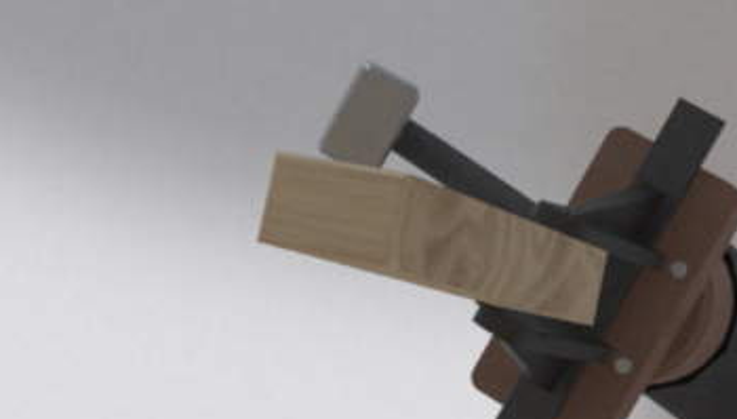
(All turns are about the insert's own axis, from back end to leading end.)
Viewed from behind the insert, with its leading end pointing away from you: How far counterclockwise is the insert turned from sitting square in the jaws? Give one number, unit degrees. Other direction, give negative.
-19
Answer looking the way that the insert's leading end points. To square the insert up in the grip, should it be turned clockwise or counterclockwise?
Counterclockwise
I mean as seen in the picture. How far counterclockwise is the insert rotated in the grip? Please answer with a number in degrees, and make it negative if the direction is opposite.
19
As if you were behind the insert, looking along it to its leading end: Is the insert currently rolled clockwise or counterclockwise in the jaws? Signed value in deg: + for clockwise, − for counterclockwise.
19
